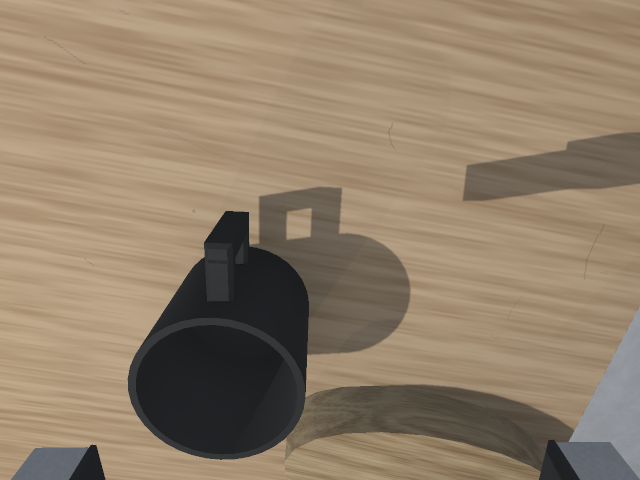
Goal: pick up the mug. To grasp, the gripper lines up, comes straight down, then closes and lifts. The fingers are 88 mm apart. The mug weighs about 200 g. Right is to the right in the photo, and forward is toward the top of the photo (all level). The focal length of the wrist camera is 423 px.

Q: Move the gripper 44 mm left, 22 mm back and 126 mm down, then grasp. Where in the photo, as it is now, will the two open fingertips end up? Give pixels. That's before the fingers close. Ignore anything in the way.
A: (144, 286) and (320, 284)

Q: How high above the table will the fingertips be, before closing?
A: 41 mm

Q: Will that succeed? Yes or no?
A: Yes
